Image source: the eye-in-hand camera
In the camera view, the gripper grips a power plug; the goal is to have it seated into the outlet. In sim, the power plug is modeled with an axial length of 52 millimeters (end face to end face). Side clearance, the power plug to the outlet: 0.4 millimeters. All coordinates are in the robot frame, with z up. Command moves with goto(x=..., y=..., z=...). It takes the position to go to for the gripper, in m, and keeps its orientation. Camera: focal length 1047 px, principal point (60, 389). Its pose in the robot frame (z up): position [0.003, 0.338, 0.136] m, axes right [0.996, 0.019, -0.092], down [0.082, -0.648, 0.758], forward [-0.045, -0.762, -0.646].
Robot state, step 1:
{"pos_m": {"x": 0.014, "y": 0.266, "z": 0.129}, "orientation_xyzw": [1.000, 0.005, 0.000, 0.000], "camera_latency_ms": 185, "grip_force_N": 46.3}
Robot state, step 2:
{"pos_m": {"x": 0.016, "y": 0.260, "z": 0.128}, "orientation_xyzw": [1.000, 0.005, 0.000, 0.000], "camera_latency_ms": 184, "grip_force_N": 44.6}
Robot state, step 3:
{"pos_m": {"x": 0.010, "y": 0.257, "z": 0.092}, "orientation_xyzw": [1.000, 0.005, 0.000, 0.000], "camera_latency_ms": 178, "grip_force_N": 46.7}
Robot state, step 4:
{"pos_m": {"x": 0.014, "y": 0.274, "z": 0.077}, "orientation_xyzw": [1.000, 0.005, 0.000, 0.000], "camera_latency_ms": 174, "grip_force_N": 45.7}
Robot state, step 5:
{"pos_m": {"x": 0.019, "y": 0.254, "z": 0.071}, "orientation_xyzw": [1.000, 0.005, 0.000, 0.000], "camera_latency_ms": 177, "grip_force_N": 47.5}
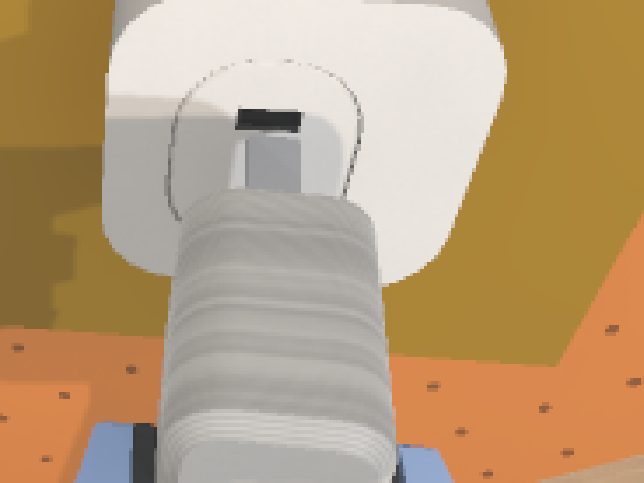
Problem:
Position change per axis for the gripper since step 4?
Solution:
{"x": 0.005, "y": -0.020, "z": -0.006}
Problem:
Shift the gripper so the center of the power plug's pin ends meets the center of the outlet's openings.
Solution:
goto(x=0.019, y=0.254, z=0.067)
